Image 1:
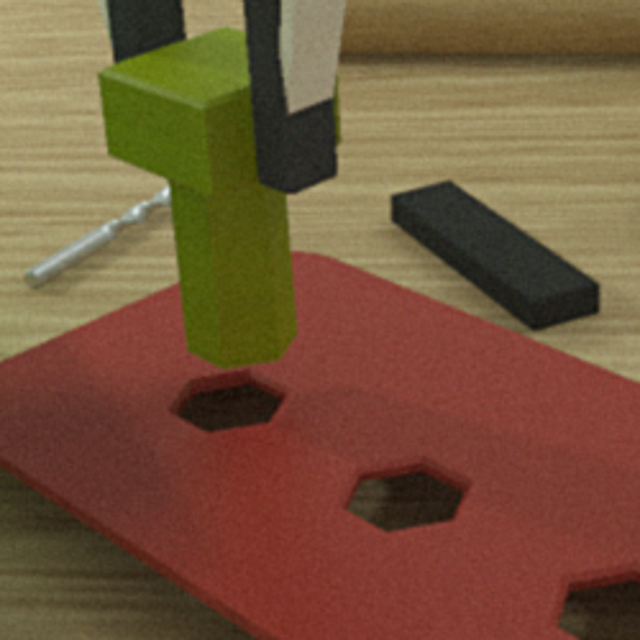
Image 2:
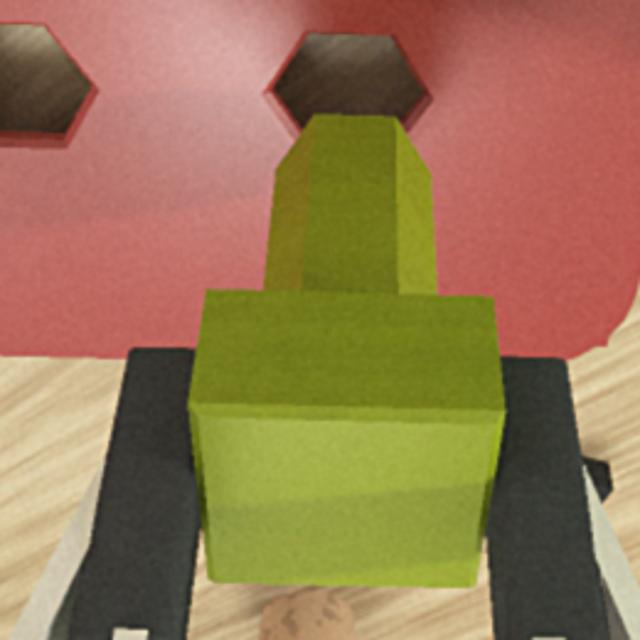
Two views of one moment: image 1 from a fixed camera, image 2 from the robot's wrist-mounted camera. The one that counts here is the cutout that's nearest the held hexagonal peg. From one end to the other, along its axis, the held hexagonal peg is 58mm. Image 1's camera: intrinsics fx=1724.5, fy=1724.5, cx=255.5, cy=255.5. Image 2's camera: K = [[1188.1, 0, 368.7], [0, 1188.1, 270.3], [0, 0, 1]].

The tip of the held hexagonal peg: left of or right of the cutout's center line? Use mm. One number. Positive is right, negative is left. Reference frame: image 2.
1.1

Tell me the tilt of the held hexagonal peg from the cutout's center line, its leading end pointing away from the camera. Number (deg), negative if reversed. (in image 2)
0

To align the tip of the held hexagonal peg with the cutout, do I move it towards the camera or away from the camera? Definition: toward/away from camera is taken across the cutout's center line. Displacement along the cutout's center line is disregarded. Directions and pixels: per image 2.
Towards

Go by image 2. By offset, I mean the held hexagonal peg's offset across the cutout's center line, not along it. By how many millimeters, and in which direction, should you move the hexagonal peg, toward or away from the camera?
5.4 mm toward the camera
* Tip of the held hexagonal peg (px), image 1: [242, 342]
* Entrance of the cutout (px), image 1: [229, 400]
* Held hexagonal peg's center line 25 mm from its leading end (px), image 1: [231, 227]
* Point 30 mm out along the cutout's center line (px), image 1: [215, 263]
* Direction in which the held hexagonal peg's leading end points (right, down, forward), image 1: [0.08, 0.90, 0.43]
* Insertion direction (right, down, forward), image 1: [0.08, 0.90, 0.43]
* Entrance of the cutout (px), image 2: [347, 97]
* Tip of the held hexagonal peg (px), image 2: [353, 171]
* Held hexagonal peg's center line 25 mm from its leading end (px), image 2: [350, 292]
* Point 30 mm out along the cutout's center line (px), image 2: [343, 232]
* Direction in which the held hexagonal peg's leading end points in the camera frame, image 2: [0.01, -0.68, 0.73]
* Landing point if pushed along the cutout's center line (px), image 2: [354, 128]
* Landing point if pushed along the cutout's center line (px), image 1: [247, 387]
